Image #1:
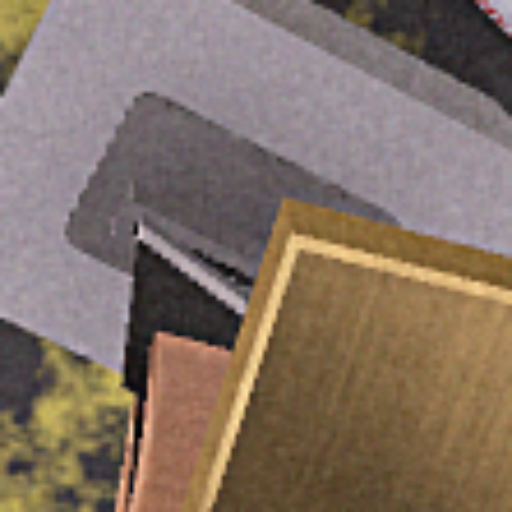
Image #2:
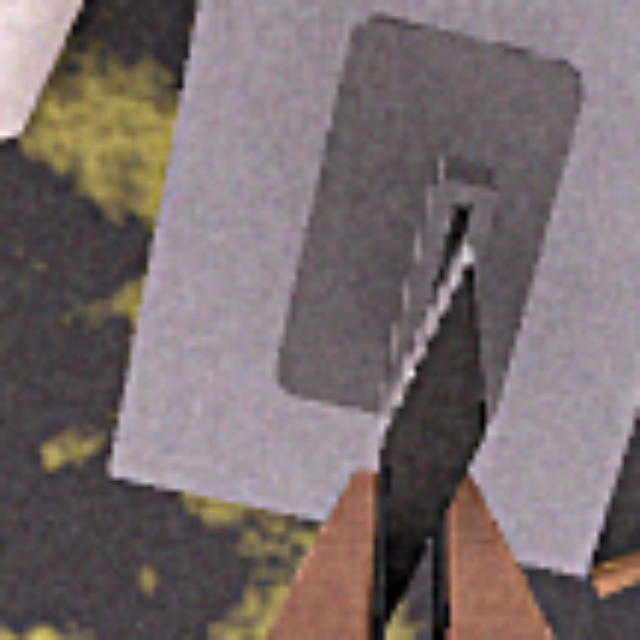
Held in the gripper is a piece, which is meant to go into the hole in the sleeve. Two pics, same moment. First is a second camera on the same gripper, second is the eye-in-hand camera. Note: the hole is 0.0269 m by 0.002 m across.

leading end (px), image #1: (201, 262)
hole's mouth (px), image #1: (205, 261)
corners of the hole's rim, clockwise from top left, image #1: (138, 222), (275, 290), (269, 299), (133, 232)
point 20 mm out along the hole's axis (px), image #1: (206, 314)
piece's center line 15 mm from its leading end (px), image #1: (201, 301)
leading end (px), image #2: (426, 323)
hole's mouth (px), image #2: (438, 300)
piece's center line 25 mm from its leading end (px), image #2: (426, 409)
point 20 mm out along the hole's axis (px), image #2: (440, 363)
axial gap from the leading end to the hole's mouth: 5 mm
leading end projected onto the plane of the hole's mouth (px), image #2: (426, 309)
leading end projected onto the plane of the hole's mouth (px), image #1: (200, 250)
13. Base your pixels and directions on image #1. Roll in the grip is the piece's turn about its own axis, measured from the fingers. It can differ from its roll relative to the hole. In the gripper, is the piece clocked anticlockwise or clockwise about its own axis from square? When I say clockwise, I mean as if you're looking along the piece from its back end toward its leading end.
clockwise
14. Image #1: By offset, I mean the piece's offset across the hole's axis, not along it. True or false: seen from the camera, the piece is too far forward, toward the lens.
True
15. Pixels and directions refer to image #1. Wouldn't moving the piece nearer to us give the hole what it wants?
No
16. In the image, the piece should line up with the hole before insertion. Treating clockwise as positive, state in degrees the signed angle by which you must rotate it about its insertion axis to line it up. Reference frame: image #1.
-11°
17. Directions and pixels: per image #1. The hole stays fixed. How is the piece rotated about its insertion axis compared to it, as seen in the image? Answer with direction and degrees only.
clockwise 11 degrees
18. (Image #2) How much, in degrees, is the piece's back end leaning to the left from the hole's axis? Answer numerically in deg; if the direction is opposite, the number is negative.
0
